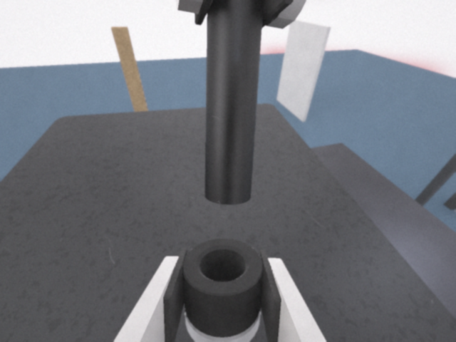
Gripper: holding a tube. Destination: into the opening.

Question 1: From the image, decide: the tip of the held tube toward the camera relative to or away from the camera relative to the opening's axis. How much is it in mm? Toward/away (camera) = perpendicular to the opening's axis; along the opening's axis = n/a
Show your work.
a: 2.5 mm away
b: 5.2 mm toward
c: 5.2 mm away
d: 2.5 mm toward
Leading end at (227, 195), opening at (222, 261)
Gap along the axis ≈ 27.2 mm
Pushed straight in, it lands at (227, 272)
Its miss has a component of 10.9 px toward the camera
Scale that way ≈ 2.09 px/mm
Offset = 10.9 / 2.09 = 5.2 mm
Final answer: b
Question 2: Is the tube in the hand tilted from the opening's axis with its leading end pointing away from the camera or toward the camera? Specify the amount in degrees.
Toward, 2 degrees
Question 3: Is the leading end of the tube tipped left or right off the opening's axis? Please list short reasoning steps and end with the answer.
Leading end at (227, 195)
30 mm back along its center line: (232, 86)
If it were straight, that would be at (228, 85)
The difference has a component of 3.4 px right
At about 3.9 px/mm, that's 3.4 / 3.9 = 0.9 mm
Its rear end leans asin(0.9 / 30) = 2° that way, so its leading end points left
Final answer: Left
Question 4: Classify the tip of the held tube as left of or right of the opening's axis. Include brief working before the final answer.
Leading end at (227, 195), opening at (222, 261)
Gap along the axis ≈ 27.2 mm
Pushed straight in, it lands at (227, 272)
Its miss has a component of 4.2 px right
Scale that way ≈ 2.93 px/mm
Offset = 4.2 / 2.93 = 1.4 mm
Final answer: Right
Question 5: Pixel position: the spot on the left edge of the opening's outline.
(199, 261)
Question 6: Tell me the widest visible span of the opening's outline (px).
47 px
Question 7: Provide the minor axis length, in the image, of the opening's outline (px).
32 px
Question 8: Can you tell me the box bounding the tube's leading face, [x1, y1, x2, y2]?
[204, 188, 250, 204]
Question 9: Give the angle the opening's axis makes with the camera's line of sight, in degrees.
51 degrees
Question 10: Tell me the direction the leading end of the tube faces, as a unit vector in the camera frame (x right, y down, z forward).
[-0.04, 0.97, 0.24]
